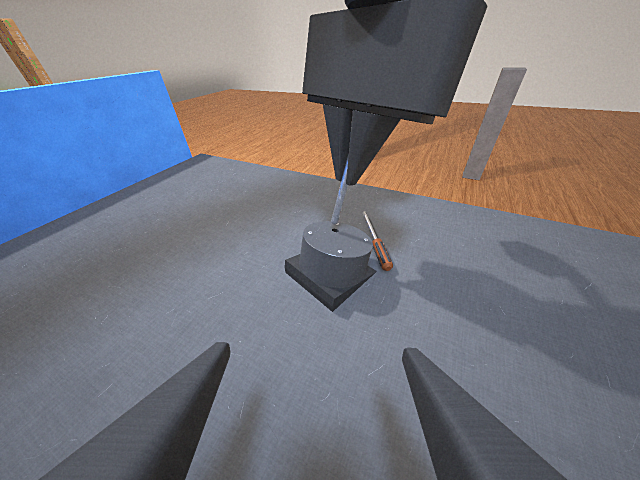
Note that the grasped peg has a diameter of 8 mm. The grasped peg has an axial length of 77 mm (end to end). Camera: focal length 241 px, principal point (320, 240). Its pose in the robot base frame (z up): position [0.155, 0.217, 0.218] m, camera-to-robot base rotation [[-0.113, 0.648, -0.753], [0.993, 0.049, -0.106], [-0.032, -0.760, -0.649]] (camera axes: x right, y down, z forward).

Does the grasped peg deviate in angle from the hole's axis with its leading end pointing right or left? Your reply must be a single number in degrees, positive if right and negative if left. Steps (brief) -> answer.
Leading end at (333, 223)
50 mm back along its center line: (345, 181)
If it were straight, that would be at (342, 180)
The difference has a component of 2.7 px right
At about 0.98 px/mm, that's 2.7 / 0.98 = 2.8 mm
Its rear end leans asin(2.8 / 50) = 3° that way, so its leading end points left
=> -3
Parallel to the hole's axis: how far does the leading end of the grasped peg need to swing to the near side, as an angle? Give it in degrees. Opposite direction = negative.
3
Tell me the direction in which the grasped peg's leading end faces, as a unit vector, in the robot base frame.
[0.15, -0.22, -0.96]
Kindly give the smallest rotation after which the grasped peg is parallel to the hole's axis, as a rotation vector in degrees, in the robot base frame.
[3, -3, 1]
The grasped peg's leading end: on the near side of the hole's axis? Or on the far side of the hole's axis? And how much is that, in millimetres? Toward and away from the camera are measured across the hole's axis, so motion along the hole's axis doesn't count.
Hard to tell from this view: probably between 6.0 mm to the near side and 5.0 mm to the far side. A closer look or another angle would help.
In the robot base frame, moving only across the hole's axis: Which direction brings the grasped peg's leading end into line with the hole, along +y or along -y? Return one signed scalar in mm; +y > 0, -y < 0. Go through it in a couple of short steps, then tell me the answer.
Move right ≈ 3.3 mm, along [0.06, 0.99, -0.15]
Move to the far side ≈ 1.1 mm, along [-0.98, 0.02, -0.21]
y: 3.3 × 0.99 + 1.1 × 0.02 = 3.3 mm
=> 3.3
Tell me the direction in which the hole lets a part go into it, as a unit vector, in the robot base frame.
[0.20, -0.16, -0.97]
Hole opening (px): (335, 230)
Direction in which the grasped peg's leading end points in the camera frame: [-0.20, 0.82, 0.53]
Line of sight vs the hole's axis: 63°
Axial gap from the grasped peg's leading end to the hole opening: 8.3 mm
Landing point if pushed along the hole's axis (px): (332, 230)
